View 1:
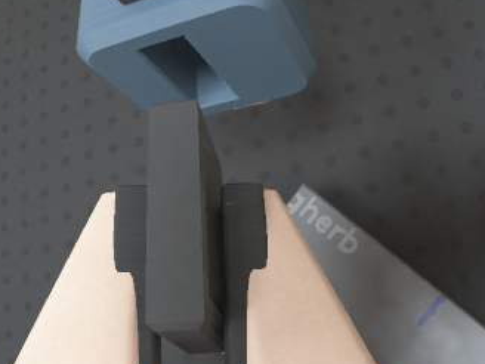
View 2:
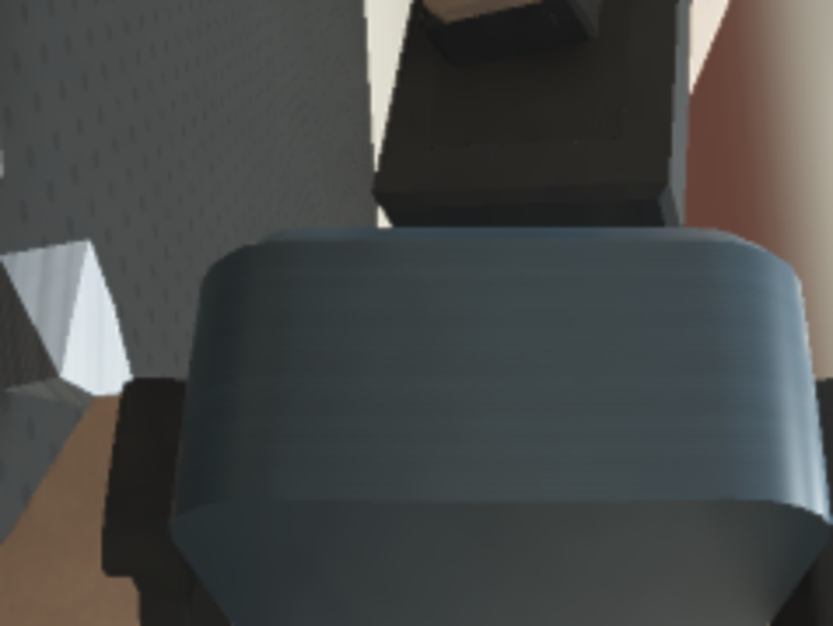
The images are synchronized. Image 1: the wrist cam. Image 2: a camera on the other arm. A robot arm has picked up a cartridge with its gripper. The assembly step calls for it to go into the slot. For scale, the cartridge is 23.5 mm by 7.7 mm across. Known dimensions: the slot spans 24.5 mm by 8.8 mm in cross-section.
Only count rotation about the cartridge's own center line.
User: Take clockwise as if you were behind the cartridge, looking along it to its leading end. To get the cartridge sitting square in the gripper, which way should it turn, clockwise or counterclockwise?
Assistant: Clockwise
